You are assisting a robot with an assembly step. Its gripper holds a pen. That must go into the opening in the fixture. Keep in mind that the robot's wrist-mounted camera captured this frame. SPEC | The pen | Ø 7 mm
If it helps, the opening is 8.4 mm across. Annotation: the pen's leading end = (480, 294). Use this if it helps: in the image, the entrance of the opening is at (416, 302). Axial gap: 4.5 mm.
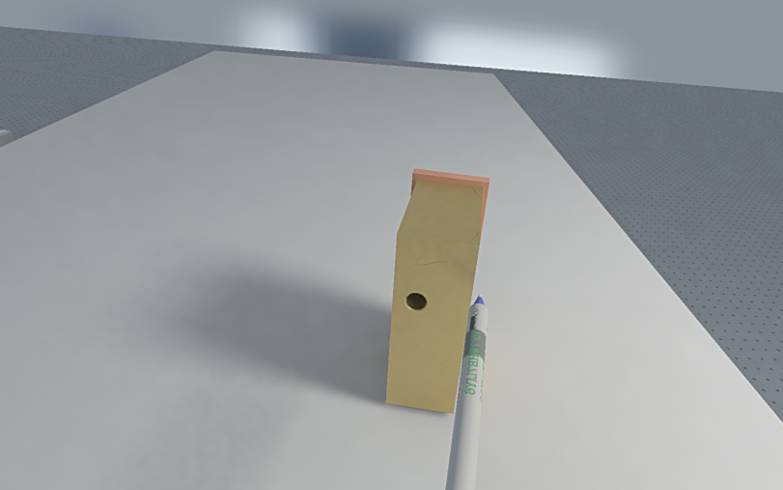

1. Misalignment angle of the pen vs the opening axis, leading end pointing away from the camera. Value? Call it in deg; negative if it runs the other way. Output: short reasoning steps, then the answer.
Leading end at (480, 294)
50 mm back along its center line: (469, 394)
If it were straight, that would be at (475, 395)
The difference has a component of 0.0 px away from the camera
At about 2.5 px/mm, that's 0.0 / 2.5 = 0.0 mm
Its rear end leans asin(0.0 / 50) = 0° that way
Answer: 0
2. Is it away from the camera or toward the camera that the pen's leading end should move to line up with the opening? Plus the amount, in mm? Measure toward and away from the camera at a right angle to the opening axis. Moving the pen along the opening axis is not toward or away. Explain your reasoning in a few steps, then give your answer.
Leading end at (480, 294), opening at (416, 302)
Gap along the axis ≈ 4.5 mm
Pushed straight in, it lands at (480, 288)
Its miss has a component of 23.7 px toward the camera
Scale that way ≈ 2.05 px/mm
Offset = 23.7 / 2.05 = 11.6 mm
Answer: away, 11.6 mm
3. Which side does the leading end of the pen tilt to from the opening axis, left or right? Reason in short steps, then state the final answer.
Leading end at (480, 294)
50 mm back along its center line: (469, 394)
If it were straight, that would be at (475, 395)
The difference has a component of 5.6 px left
At about 3.44 px/mm, that's 5.6 / 3.44 = 1.6 mm
Its rear end leans asin(1.6 / 50) = 2° that way, so its leading end points right
Answer: right
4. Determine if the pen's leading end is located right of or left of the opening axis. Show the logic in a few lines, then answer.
Leading end at (480, 294), opening at (416, 302)
Gap along the axis ≈ 4.5 mm
Pushed straight in, it lands at (480, 288)
Its miss has a component of 61.7 px right
Scale that way ≈ 2.51 px/mm
Offset = 61.7 / 2.51 = 24.6 mm
Answer: right
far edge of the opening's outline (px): (415, 310)
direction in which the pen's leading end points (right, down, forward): [0.15, -0.43, 0.89]
